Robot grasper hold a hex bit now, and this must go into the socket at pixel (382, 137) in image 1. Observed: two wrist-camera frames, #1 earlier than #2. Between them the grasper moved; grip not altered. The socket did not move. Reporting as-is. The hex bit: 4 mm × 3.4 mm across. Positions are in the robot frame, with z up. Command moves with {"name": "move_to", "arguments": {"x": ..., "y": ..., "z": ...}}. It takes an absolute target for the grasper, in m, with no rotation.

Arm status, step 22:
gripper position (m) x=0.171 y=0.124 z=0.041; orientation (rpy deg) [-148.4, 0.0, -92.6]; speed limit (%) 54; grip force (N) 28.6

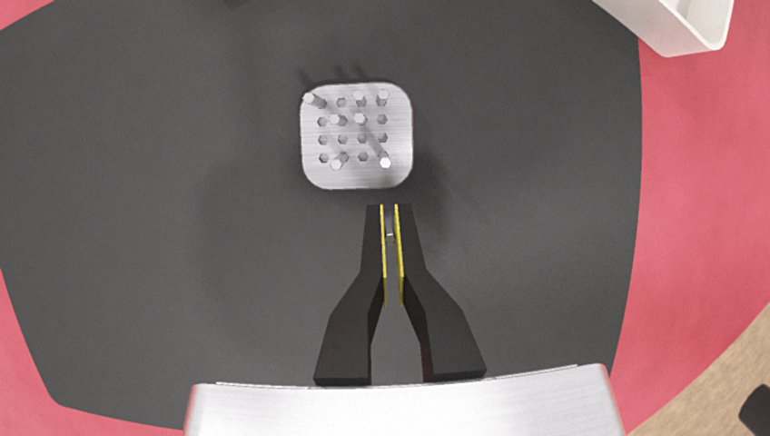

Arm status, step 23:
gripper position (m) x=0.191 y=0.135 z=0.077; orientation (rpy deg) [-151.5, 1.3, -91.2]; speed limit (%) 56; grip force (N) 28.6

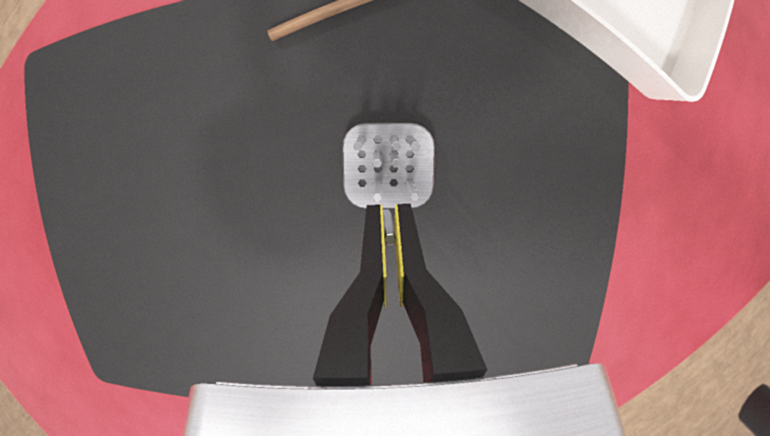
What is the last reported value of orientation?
[-151.5, 1.3, -91.2]
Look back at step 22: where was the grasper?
x=0.171 y=0.124 z=0.041
